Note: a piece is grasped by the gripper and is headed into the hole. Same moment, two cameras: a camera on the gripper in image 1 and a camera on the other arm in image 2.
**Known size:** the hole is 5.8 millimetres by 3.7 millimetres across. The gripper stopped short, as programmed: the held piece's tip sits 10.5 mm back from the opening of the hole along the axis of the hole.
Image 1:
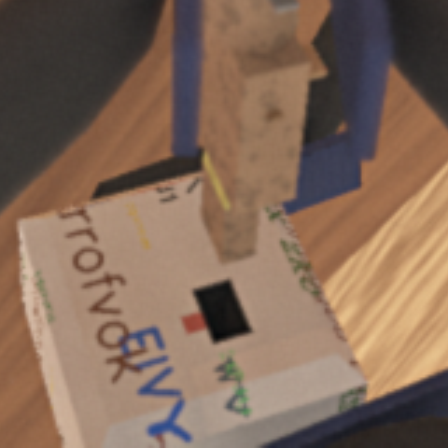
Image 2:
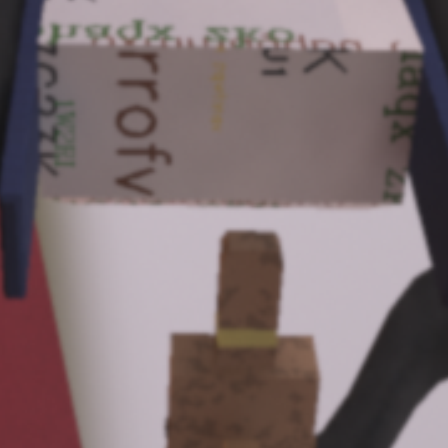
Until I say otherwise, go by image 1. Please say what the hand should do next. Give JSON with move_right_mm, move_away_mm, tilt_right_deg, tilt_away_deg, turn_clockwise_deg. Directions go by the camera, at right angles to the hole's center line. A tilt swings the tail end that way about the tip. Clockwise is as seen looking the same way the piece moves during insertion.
{"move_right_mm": 0.0, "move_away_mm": 0.1, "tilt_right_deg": 0, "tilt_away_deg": 0, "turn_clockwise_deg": 0}

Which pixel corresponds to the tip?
x=227, y=242

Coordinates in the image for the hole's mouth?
x=221, y=310

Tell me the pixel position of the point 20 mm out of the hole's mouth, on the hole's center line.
x=232, y=174

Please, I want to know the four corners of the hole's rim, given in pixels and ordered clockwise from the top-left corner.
x=193, y=290, x=229, y=280, x=250, y=331, x=214, y=342

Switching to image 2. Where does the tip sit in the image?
x=252, y=240

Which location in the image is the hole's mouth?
x=258, y=142

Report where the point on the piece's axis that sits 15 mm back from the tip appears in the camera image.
x=243, y=367

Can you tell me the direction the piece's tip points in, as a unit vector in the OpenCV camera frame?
[0.02, -0.91, -0.41]

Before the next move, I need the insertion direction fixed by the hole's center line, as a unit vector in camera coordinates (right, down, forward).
[0.02, -0.91, -0.41]

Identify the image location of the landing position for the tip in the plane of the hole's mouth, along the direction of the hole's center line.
x=259, y=142

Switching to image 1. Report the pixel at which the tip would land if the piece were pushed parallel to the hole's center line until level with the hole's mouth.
x=221, y=311

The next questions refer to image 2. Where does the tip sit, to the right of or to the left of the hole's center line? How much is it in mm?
0.1 mm right
